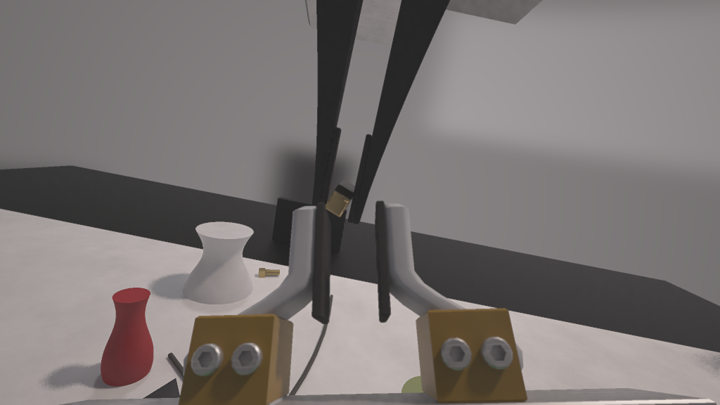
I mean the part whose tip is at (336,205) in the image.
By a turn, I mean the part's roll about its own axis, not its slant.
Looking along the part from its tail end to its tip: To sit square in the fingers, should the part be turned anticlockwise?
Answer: No

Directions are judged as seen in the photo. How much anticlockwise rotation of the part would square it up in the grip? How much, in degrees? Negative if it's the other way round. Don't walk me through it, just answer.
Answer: 19

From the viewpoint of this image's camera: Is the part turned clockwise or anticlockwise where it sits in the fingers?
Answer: Clockwise

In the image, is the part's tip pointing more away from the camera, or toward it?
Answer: Toward
